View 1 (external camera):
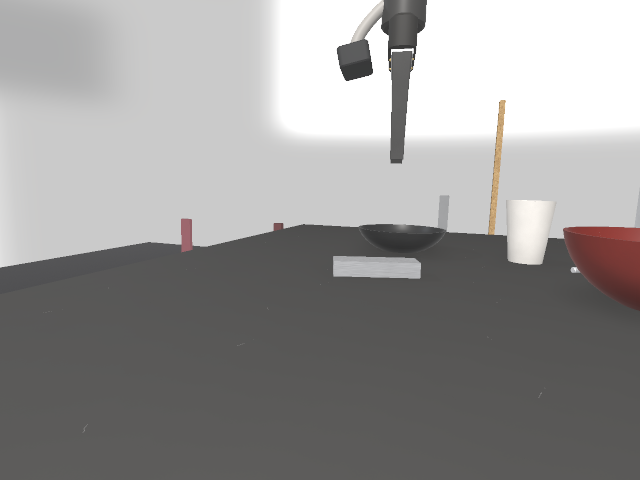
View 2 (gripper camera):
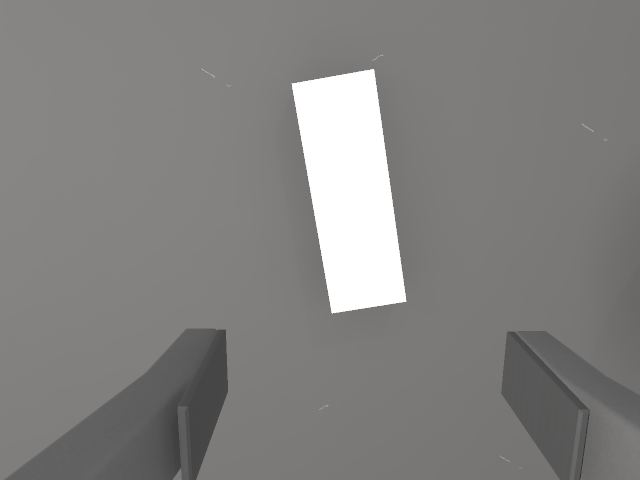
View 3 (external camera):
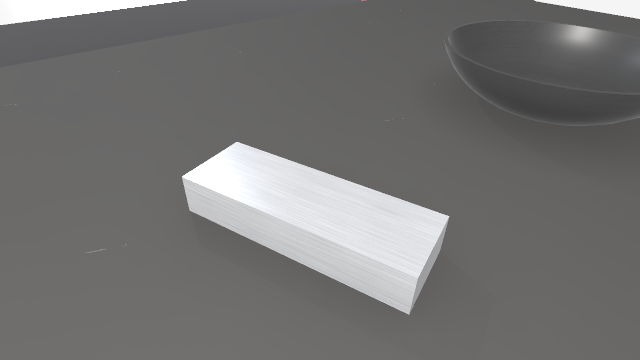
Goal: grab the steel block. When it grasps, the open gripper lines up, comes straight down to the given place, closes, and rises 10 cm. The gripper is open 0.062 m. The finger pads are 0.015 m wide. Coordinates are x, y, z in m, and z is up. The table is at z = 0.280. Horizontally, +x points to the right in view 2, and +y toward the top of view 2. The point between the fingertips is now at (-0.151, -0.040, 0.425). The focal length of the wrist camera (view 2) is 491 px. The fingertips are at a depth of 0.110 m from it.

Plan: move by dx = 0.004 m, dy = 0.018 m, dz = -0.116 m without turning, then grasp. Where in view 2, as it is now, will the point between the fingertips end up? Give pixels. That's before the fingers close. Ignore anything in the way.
(353, 205)

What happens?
The fingers miss it, and close on air.

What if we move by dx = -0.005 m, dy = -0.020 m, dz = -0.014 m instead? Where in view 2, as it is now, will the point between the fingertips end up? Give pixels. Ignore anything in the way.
(341, 409)

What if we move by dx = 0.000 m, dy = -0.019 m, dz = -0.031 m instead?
(355, 374)

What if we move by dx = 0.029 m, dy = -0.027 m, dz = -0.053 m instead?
(433, 364)

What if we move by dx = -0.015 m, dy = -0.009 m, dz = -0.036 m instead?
(304, 335)

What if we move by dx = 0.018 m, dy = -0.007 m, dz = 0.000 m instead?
(444, 389)

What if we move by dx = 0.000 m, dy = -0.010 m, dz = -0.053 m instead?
(351, 315)

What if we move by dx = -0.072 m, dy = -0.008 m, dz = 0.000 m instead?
(47, 391)
